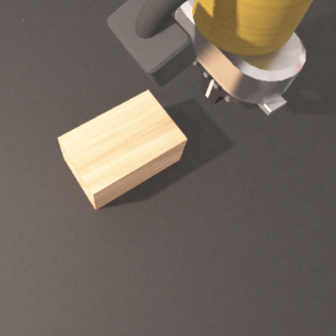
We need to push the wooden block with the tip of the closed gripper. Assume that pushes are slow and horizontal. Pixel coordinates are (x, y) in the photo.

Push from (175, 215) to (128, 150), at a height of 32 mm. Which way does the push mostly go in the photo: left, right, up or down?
up

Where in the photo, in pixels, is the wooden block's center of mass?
(122, 149)

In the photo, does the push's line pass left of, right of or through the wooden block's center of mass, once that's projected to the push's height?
Through it

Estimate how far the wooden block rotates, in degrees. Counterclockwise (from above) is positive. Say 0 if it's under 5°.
0
